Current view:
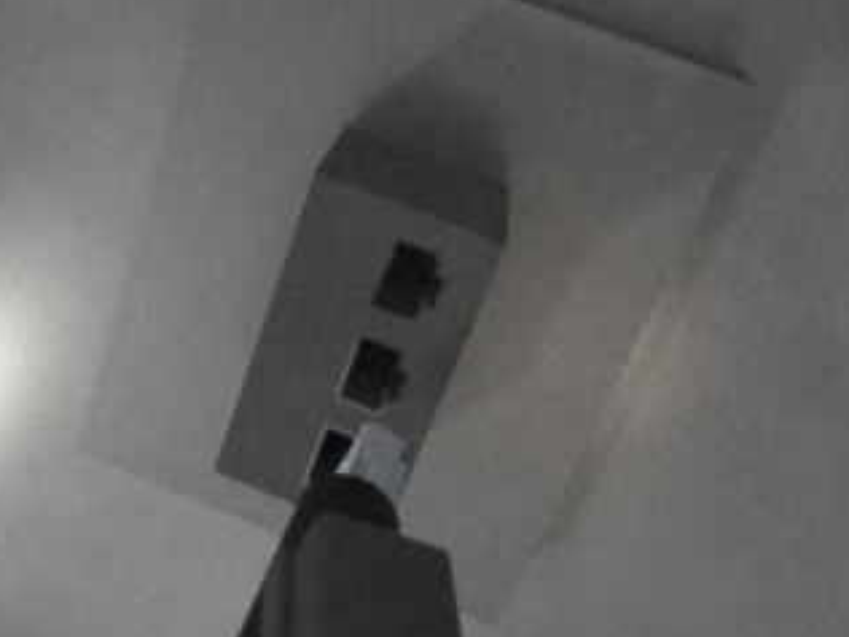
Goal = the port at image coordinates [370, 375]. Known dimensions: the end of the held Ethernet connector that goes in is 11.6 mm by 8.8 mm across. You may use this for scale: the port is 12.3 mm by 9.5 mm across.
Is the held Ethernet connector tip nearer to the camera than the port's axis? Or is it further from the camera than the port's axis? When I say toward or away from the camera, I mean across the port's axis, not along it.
Further
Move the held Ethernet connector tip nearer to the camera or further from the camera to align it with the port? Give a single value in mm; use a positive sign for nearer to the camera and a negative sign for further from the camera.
+7.0
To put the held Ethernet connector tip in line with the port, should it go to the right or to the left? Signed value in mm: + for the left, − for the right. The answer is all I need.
+3.4
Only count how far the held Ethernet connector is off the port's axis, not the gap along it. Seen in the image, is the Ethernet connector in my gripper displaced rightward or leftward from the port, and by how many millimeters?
Rightward, 3.4 mm
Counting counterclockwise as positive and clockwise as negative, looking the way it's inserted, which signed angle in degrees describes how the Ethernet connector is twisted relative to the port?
-9°
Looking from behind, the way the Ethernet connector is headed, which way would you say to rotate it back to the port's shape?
Counterclockwise.
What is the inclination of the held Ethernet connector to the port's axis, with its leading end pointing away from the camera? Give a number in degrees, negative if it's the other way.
+3
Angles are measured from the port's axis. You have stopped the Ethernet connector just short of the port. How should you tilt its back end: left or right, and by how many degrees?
Right, 3°
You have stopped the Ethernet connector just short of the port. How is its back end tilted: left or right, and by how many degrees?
Left, 3°
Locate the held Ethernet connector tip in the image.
x=370, y=456
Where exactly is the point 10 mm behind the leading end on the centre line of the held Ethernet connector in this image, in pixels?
x=355, y=498
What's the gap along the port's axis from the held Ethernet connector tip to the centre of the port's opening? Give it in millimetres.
10.2 mm
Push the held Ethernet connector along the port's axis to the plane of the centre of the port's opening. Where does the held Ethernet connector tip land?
x=380, y=416
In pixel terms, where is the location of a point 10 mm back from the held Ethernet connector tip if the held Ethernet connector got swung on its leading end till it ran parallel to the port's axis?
x=358, y=502
